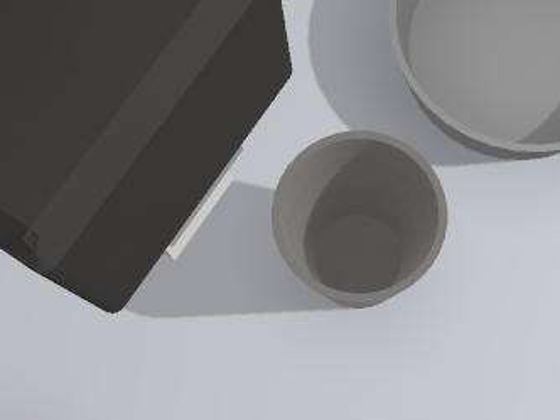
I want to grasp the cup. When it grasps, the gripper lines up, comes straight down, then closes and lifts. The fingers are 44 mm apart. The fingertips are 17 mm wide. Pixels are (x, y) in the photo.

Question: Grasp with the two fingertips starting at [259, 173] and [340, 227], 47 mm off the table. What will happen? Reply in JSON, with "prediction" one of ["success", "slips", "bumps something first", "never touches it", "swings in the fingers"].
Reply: {"prediction": "success"}
